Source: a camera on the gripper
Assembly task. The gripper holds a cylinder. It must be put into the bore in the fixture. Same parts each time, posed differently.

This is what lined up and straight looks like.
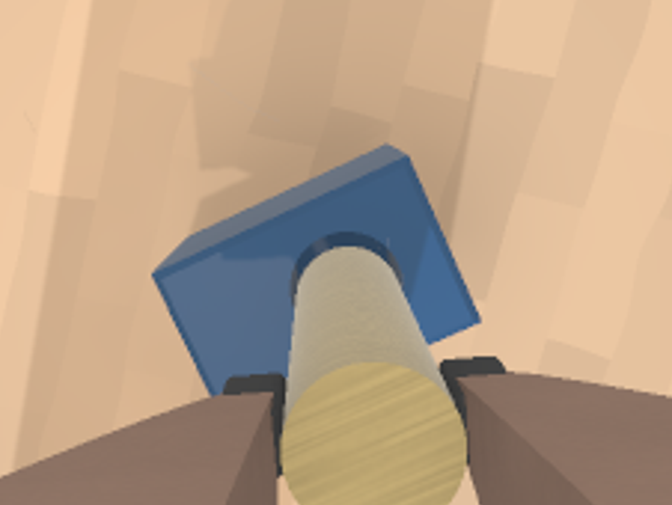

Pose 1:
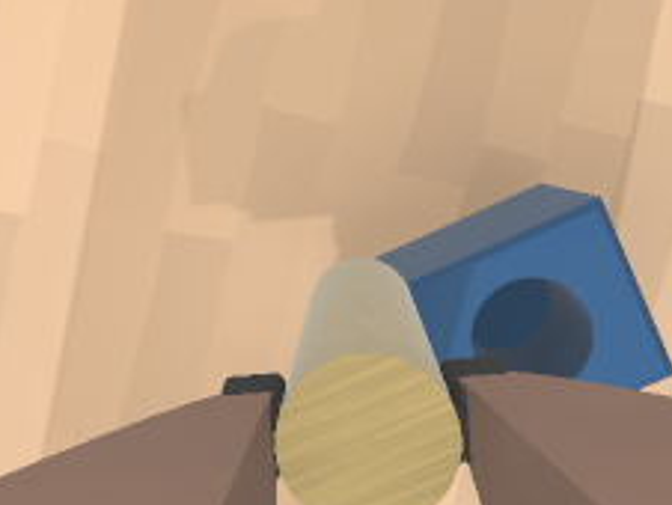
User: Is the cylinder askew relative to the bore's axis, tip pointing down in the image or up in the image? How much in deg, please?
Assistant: 0°
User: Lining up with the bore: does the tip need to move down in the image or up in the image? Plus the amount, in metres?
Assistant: down, 0.005 m
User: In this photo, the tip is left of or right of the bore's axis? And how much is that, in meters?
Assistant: left, 0.030 m
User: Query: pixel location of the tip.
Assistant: (360, 308)
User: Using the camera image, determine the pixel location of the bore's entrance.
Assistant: (532, 337)
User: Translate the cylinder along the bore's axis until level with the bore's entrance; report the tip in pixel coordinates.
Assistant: (360, 308)
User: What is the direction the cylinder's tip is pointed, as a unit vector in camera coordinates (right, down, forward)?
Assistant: [0.08, -0.16, 0.98]

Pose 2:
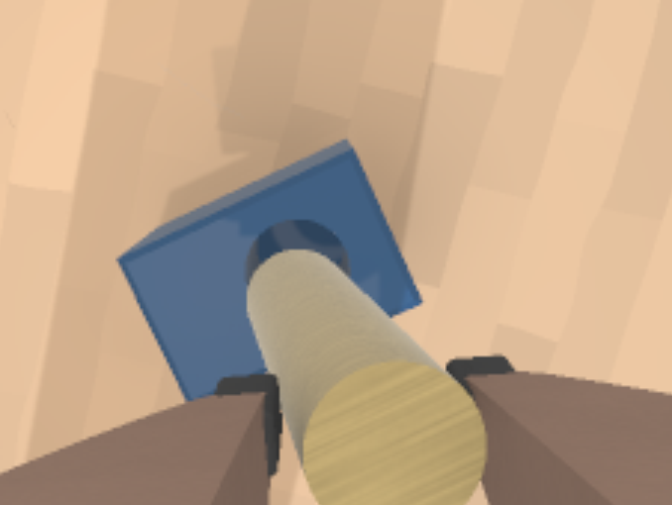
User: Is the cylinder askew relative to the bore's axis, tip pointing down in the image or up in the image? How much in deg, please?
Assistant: 0°
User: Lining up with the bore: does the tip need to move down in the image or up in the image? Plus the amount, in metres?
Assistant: up, 0.001 m
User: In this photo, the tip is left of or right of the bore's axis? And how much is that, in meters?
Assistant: right, 0.001 m
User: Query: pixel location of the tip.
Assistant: (297, 300)
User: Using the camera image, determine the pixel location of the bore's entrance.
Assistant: (297, 271)
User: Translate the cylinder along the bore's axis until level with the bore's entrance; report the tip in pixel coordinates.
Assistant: (299, 277)
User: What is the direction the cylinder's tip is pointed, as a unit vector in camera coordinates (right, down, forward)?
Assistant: [-0.07, -0.18, 0.98]

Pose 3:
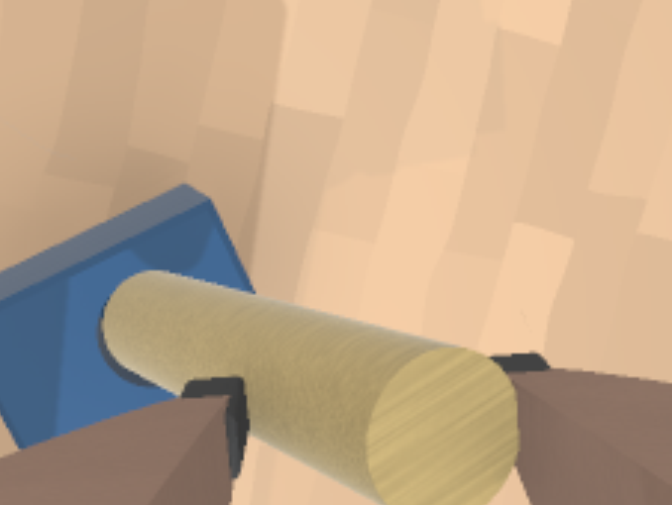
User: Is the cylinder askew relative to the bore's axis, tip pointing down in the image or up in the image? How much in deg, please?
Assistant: down, 2°
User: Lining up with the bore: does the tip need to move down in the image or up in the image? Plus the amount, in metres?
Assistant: down, 0.004 m
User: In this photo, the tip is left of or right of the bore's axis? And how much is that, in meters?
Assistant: left, 0.001 m
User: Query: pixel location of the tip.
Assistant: (154, 323)
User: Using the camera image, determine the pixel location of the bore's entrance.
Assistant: (154, 332)
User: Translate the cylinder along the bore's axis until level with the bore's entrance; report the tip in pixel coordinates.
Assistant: (150, 310)
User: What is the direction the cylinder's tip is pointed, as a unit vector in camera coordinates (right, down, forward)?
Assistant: [-0.40, -0.13, 0.91]

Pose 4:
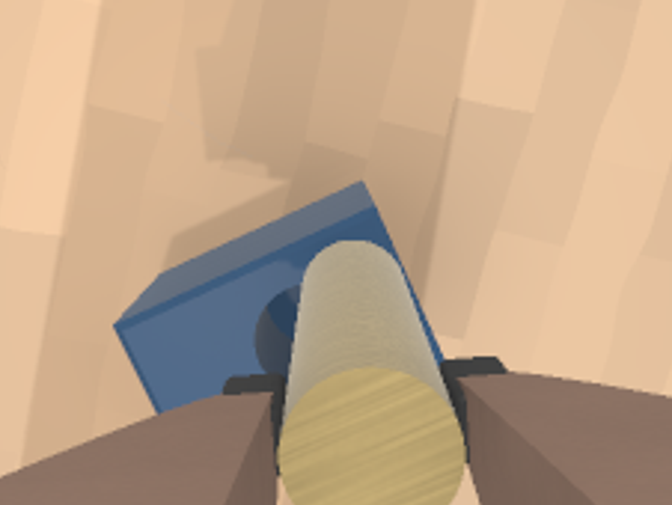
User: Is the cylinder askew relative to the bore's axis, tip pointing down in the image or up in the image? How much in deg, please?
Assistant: up, 1°
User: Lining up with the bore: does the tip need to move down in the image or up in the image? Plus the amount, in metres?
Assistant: down, 0.010 m
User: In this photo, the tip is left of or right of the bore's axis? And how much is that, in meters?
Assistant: right, 0.007 m
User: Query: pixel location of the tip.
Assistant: (353, 291)
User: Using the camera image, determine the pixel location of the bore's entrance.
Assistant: (312, 340)
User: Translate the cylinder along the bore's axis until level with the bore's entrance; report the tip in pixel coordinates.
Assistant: (352, 288)
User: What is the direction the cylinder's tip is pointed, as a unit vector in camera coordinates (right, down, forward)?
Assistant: [0.06, -0.21, 0.98]

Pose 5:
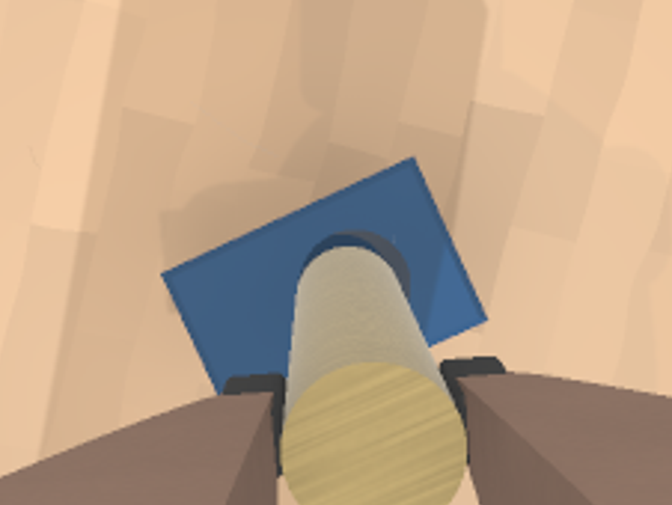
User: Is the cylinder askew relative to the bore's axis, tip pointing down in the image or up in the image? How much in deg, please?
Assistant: up, 7°
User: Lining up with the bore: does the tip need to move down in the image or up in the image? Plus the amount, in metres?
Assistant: up, 0.002 m
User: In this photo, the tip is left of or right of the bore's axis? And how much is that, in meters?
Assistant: left, 0.002 m
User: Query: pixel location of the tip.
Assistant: (348, 297)
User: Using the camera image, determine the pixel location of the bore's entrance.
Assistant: (354, 285)
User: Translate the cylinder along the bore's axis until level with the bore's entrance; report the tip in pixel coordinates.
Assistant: (344, 295)
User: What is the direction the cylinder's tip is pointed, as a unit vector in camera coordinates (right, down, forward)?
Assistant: [0.05, -0.19, 0.98]

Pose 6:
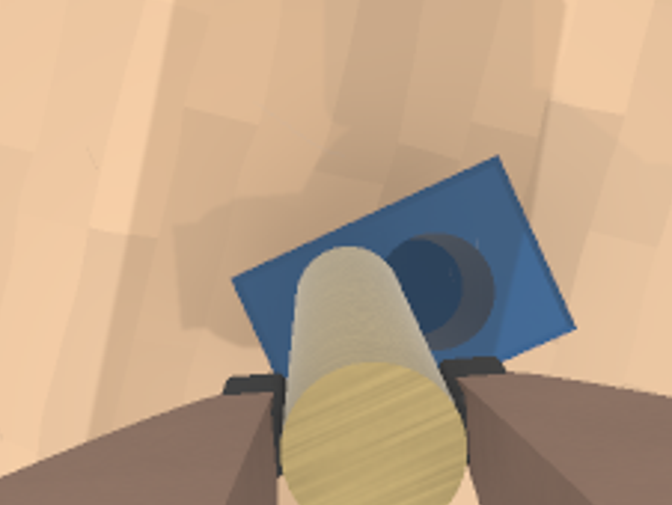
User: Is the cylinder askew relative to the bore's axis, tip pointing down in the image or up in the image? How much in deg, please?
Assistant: up, 8°
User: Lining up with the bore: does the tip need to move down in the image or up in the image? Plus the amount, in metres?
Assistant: up, 0.001 m
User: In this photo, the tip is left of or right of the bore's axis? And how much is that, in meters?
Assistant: left, 0.015 m
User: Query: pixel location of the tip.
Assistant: (348, 297)
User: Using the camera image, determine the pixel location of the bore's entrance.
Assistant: (435, 291)
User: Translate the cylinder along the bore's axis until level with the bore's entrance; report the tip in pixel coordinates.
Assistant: (347, 297)
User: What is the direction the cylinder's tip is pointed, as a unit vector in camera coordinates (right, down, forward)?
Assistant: [0.05, -0.19, 0.98]

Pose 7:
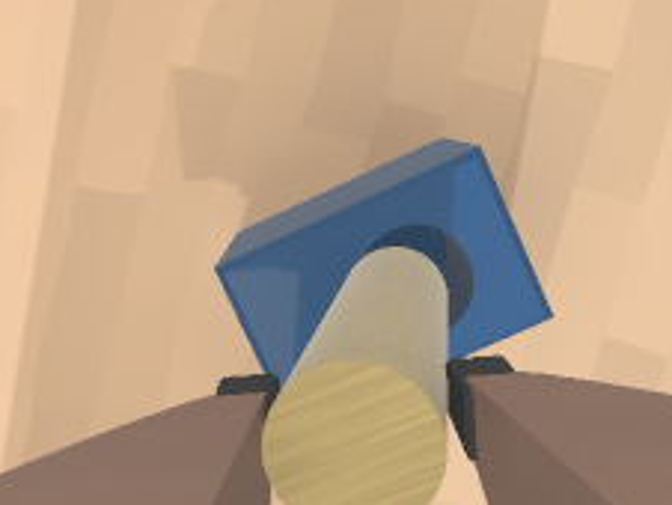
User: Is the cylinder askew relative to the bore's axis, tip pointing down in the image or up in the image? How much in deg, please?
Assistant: 0°
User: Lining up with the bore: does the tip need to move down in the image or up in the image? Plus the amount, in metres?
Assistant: up, 0.002 m
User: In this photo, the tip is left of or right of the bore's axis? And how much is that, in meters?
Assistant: left, 0.004 m
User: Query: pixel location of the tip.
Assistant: (395, 298)
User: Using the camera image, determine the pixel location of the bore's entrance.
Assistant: (415, 282)
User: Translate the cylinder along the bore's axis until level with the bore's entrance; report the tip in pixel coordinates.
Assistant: (392, 292)
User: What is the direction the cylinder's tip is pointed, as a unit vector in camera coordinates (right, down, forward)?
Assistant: [0.16, -0.19, 0.97]
